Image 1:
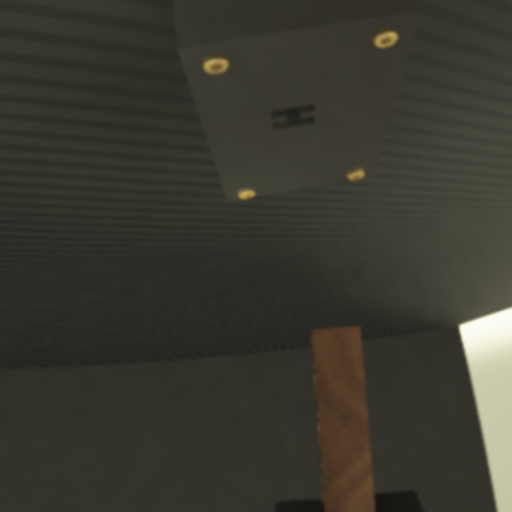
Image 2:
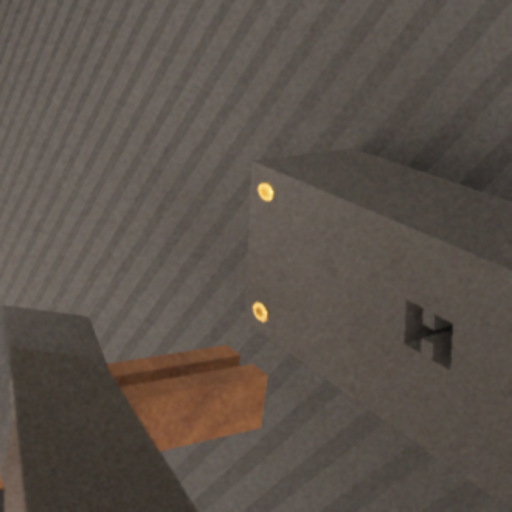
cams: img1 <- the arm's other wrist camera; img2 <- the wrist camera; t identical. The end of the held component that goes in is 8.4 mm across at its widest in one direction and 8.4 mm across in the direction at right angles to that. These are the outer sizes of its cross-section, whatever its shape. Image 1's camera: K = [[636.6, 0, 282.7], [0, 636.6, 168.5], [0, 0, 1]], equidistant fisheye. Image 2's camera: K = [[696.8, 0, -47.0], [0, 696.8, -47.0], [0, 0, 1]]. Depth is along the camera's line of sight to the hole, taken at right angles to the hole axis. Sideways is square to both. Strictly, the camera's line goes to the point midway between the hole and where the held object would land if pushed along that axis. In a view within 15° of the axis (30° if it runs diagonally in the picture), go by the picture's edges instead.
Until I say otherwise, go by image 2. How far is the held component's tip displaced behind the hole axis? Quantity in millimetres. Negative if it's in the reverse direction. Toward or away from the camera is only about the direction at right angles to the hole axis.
0.0
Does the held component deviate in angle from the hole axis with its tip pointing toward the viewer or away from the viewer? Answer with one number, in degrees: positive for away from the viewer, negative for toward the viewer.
7
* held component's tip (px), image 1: (335, 331)
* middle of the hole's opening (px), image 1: (293, 117)
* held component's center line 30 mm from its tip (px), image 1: (347, 493)
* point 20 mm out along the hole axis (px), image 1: (311, 208)
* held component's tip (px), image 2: (244, 384)
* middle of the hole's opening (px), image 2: (427, 334)
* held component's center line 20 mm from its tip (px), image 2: (148, 403)
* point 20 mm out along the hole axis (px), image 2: (350, 355)
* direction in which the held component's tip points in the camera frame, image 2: [0.90, 0.12, 0.42]
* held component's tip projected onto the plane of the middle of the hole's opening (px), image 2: (427, 333)
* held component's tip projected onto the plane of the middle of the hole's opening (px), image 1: (292, 117)
